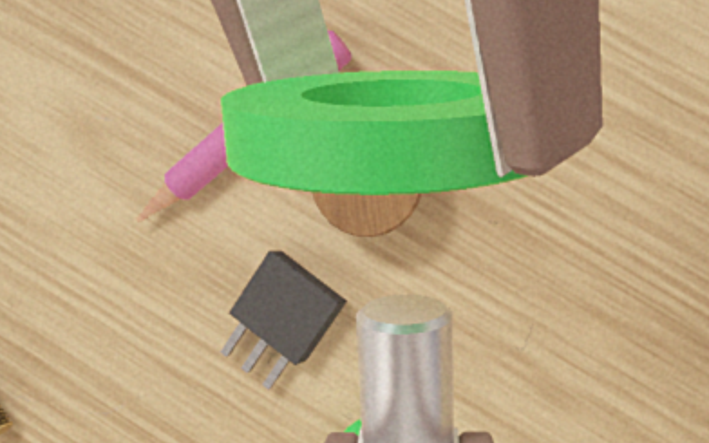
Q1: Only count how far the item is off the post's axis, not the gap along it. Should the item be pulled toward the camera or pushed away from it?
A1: pushed

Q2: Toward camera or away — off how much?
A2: 1.9 mm toward the camera.
